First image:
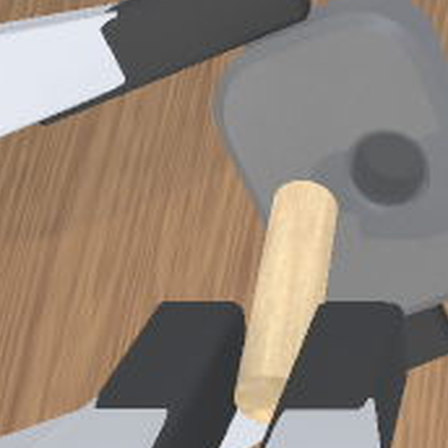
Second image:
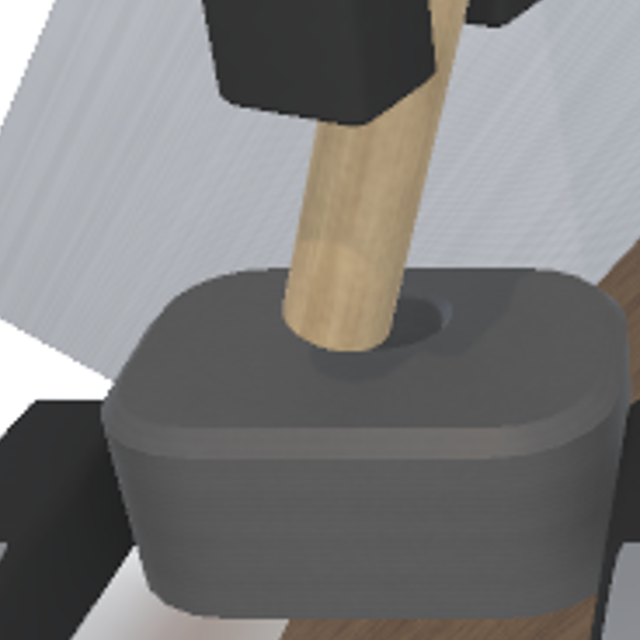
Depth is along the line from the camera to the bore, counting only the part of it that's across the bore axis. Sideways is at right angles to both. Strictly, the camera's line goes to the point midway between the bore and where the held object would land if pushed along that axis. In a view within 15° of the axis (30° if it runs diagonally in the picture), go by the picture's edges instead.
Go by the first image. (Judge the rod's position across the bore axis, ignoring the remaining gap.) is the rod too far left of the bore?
yes
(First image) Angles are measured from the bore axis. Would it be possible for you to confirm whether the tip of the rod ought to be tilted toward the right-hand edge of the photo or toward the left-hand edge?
It ought to be tilted toward the right-hand edge.
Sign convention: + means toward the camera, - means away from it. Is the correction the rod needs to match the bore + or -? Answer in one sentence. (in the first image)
The correction is +.
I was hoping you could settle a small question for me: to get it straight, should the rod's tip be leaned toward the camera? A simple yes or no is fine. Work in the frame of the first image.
No
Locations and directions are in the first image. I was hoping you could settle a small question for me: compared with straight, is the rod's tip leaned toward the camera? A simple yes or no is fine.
Yes
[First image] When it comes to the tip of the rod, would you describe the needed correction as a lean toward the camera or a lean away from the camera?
Away
